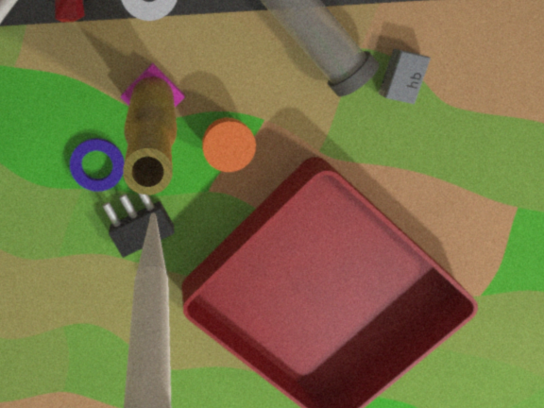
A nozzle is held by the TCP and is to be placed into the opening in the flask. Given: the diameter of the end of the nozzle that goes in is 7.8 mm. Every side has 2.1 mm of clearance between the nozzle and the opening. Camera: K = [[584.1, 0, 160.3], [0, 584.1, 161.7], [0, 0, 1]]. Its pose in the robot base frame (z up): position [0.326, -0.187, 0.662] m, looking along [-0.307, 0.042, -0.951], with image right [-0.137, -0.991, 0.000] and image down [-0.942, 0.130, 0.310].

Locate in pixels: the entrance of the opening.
(147, 171)
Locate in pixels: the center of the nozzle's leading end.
(153, 215)
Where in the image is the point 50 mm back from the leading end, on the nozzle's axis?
(150, 302)
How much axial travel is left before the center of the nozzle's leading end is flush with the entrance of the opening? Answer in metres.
0.0370 m
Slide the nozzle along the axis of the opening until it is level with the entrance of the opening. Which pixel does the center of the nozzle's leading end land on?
(154, 175)
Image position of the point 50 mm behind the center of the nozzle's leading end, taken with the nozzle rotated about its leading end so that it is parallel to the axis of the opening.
(150, 302)
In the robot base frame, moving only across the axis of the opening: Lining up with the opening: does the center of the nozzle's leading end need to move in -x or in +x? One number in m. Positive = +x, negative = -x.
0.0019
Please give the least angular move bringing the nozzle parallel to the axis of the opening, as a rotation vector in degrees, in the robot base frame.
[0, 0, 0]
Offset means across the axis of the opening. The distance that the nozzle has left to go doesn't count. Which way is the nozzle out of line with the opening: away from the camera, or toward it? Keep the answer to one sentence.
It is out of line away from the camera.
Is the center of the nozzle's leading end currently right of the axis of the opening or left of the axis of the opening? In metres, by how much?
Right, 0.0026 m
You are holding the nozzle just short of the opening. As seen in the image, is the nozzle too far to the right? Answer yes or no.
Yes
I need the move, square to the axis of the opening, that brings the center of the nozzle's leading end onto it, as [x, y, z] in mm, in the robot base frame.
[1.9, 2.3, 0.0]
